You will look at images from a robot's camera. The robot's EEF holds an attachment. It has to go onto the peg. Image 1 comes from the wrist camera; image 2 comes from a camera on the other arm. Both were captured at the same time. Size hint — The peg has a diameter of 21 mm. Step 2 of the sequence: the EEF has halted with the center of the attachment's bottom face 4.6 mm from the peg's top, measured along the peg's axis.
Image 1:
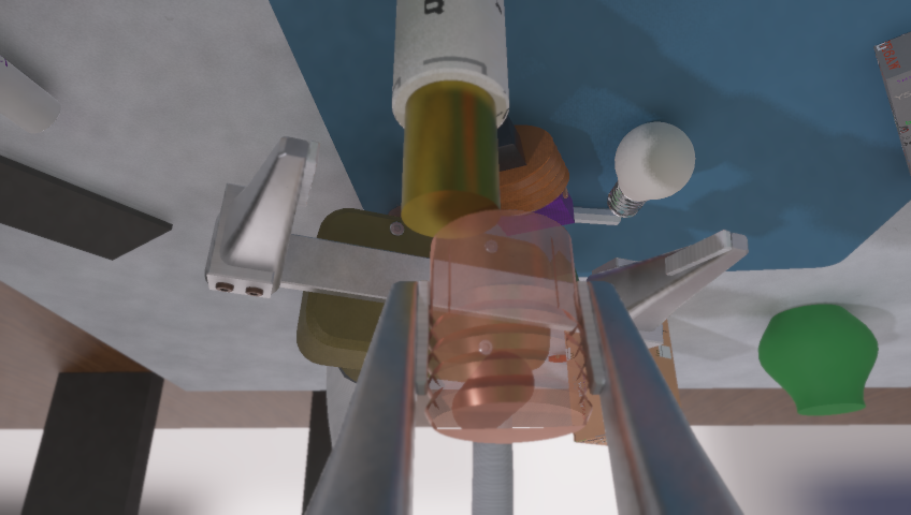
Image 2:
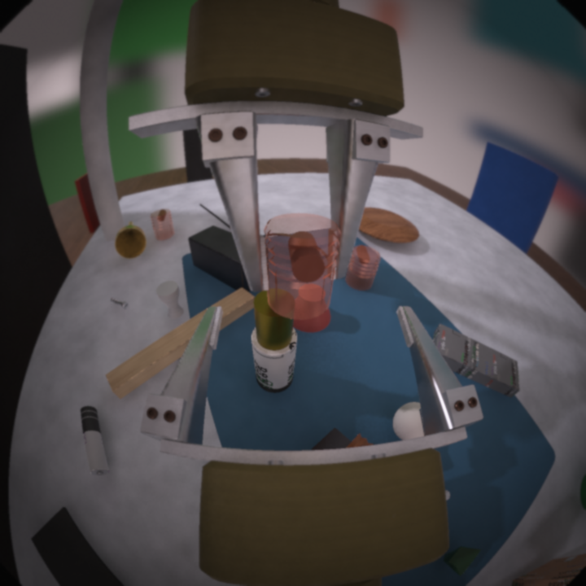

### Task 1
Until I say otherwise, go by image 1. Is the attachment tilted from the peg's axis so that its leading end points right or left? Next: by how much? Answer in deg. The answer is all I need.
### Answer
0.0 deg
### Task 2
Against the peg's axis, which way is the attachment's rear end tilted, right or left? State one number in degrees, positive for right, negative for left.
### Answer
0.0
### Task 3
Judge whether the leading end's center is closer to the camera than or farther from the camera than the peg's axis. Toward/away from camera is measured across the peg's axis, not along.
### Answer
Farther
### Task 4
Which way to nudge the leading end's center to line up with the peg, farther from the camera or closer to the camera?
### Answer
Closer
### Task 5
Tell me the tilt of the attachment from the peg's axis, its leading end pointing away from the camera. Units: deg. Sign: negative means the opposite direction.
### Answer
4.7
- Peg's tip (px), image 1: (450, 216)
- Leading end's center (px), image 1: (500, 248)
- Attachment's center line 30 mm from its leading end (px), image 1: (506, 381)
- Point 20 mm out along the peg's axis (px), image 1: (451, 305)
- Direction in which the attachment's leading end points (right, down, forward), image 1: [0.00, -0.87, 0.50]
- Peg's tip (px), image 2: (274, 301)
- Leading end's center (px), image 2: (298, 298)
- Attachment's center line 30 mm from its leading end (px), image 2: (301, 242)
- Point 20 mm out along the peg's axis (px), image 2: (274, 269)
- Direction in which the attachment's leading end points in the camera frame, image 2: [-0.03, 0.79, 0.61]
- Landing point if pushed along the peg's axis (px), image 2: (298, 305)
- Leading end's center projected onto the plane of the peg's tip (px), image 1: (499, 229)
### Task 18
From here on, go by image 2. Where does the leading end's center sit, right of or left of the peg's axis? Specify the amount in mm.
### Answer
Right, 12 mm
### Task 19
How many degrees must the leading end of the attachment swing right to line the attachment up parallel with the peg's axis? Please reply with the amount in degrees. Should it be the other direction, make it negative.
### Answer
-1.7
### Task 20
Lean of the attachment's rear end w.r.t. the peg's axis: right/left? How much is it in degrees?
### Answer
Left, 1.7 deg
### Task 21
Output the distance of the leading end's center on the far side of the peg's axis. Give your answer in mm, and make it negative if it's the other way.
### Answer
-2
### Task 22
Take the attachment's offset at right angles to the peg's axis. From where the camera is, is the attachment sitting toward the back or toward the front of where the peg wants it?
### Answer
front
